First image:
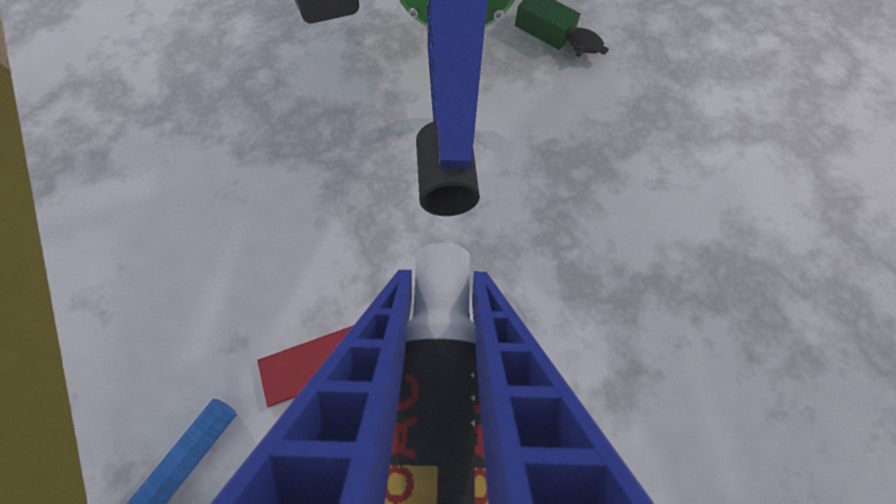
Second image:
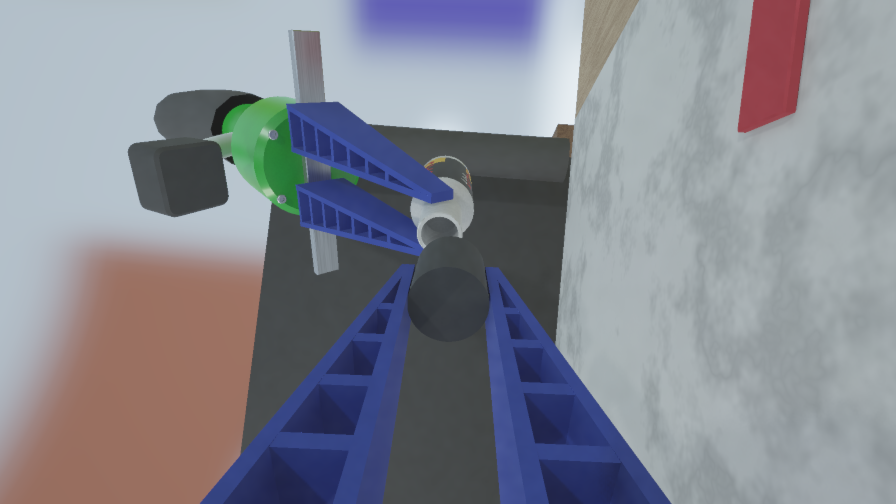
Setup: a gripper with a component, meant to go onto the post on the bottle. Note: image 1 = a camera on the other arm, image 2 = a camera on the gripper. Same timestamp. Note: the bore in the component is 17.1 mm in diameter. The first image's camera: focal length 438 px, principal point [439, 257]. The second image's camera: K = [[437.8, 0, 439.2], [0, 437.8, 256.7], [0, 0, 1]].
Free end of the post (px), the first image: [442, 255]
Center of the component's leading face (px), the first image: [449, 200]
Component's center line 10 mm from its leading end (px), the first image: [447, 176]
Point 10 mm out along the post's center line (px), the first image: [443, 226]
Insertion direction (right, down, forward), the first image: [-0.03, 0.89, -0.46]
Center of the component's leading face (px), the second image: [450, 268]
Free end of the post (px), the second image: [439, 234]
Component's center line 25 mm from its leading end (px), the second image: [448, 304]
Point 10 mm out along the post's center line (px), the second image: [438, 246]
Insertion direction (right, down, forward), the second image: [0.04, -0.42, 0.91]
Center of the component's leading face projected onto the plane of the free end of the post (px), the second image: [451, 239]
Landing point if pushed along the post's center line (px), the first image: [448, 261]
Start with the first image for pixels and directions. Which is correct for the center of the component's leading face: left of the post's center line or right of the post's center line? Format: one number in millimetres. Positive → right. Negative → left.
2
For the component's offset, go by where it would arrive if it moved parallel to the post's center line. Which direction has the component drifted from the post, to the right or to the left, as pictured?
It has drifted to the right.
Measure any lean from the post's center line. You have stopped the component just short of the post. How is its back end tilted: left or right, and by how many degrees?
Left, 5°
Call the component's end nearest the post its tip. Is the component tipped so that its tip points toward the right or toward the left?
Its tip points toward the right.
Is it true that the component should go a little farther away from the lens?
No
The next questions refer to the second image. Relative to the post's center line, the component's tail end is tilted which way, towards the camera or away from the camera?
Towards
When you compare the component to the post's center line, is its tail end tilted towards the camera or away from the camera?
Towards
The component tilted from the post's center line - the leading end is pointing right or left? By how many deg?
Right, 1°
